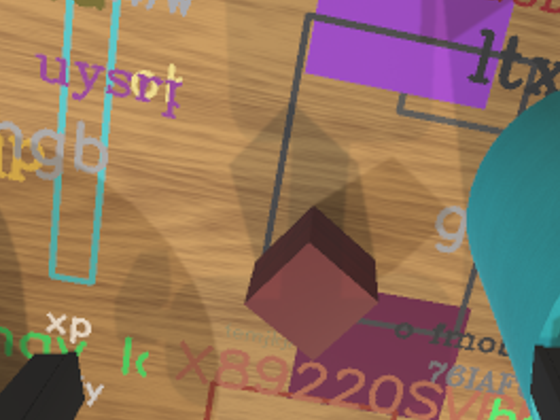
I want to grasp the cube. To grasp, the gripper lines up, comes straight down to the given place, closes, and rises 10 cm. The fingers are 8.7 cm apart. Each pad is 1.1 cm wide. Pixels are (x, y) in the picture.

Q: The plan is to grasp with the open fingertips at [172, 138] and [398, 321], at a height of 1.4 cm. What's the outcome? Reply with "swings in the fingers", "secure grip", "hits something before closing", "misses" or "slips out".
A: secure grip
